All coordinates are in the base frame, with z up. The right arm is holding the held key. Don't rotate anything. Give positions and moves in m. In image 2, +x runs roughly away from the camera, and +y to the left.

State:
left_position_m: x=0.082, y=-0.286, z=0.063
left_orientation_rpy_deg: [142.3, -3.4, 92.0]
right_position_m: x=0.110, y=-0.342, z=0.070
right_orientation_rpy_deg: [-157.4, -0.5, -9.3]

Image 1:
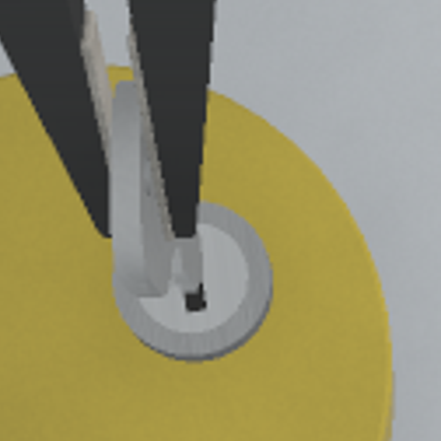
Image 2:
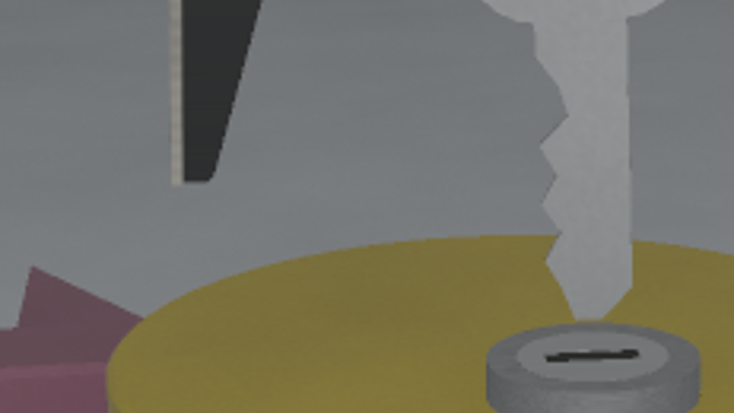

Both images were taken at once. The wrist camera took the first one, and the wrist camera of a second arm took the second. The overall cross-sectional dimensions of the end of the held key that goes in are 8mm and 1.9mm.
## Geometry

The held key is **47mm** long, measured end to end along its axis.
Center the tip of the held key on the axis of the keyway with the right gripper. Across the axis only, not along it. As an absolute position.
x=0.111, y=-0.342, z=0.070

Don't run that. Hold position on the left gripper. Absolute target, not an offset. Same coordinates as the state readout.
x=0.082, y=-0.286, z=0.063
